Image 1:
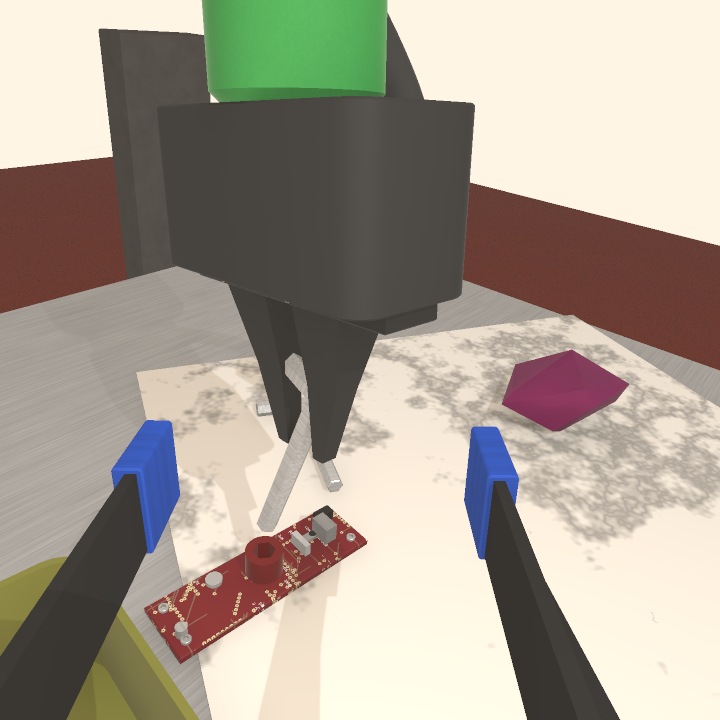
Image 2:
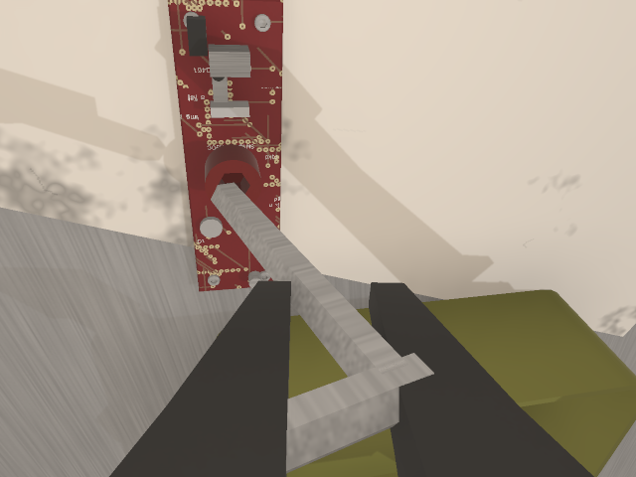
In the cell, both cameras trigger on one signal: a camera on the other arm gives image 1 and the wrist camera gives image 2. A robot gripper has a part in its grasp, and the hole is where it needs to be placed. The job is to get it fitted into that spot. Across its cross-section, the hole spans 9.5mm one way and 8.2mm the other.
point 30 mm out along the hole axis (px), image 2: [240, 244]
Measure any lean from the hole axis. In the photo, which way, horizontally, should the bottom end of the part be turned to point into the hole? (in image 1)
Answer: Right
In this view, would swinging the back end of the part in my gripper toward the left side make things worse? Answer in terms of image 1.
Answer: No
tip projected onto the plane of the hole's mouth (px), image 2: [224, 177]
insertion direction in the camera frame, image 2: [-0.19, -0.56, 0.81]
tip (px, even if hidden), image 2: [226, 196]
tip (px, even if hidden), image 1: [266, 524]
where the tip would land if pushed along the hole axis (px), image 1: [266, 543]
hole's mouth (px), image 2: [233, 186]
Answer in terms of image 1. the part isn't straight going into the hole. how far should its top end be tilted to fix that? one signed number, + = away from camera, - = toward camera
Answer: +10°
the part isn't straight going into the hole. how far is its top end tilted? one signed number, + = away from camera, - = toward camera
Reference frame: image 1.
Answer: -10°
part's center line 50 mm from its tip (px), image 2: [311, 295]
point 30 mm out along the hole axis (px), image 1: [264, 496]
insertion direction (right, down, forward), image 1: [-0.08, 0.87, 0.49]
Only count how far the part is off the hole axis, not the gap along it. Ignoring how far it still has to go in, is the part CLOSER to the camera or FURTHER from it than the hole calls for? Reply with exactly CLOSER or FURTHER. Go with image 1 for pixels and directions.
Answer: FURTHER
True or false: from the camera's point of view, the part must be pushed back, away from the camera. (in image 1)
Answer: False
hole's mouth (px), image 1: [264, 550]
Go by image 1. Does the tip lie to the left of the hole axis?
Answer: no
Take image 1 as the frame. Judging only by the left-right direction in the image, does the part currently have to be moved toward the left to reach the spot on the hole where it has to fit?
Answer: Yes
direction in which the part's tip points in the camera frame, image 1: [-0.33, 0.74, 0.58]
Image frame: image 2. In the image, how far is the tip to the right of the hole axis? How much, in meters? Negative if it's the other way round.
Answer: -0.002
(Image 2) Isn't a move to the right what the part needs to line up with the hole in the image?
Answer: Yes
